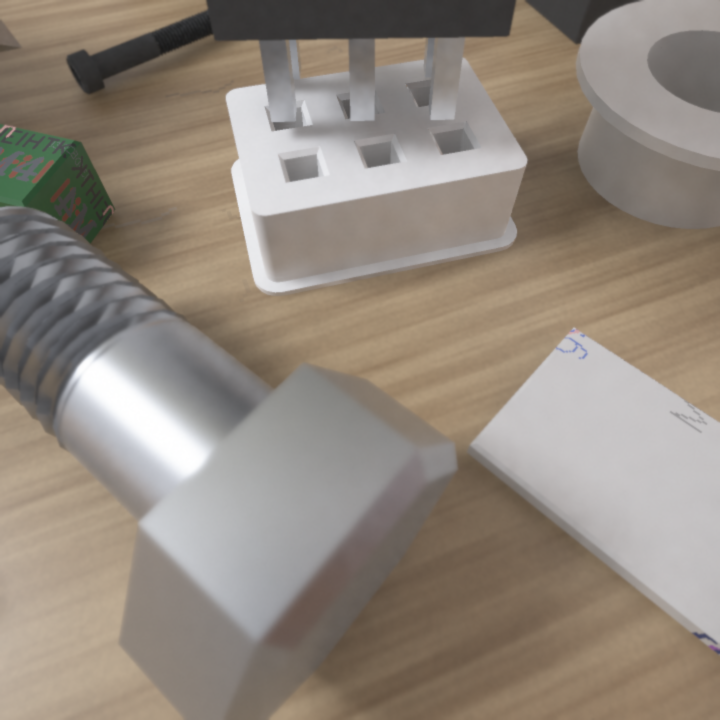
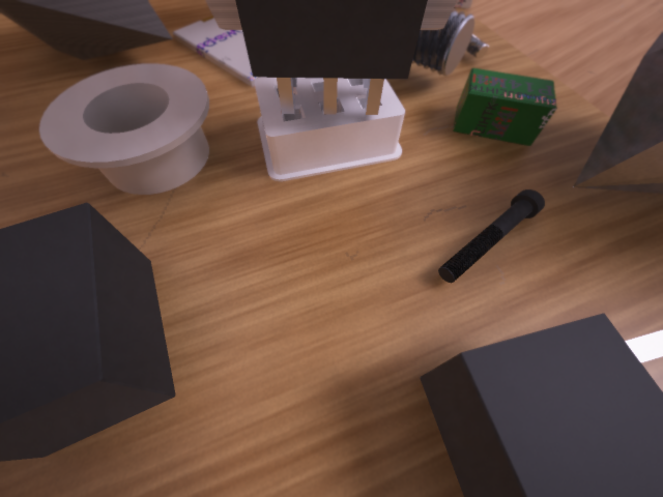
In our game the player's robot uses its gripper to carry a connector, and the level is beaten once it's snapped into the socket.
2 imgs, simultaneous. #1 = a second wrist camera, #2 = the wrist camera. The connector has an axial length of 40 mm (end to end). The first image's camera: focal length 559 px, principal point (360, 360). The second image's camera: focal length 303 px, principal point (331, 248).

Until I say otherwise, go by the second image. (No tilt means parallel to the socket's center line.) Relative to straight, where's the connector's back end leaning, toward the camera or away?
It's leaning toward the camera.

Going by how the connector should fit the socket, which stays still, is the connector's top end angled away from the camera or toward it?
The top end is angled 4 degrees toward the camera.

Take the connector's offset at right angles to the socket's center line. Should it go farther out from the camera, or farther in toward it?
Farther out from the camera, 4.8 mm.

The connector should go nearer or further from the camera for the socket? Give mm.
Further, 4.8 mm.
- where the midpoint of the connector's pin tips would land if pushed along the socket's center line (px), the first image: (362, 107)

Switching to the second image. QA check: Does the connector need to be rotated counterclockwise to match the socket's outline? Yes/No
Yes

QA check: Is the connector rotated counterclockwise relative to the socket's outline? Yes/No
No
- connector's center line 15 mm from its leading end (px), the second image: (330, 43)
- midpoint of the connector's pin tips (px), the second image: (330, 96)
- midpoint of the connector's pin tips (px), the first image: (362, 92)
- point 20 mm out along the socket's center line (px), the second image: (325, 21)
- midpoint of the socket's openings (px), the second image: (326, 95)
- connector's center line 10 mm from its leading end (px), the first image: (361, 25)
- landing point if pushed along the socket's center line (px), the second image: (330, 104)
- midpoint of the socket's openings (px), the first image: (369, 126)
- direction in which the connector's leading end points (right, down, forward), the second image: [-0.01, 0.45, 0.89]

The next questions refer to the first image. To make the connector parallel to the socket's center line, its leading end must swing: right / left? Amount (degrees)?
1° left

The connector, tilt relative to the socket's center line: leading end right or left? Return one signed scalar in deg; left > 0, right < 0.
-1
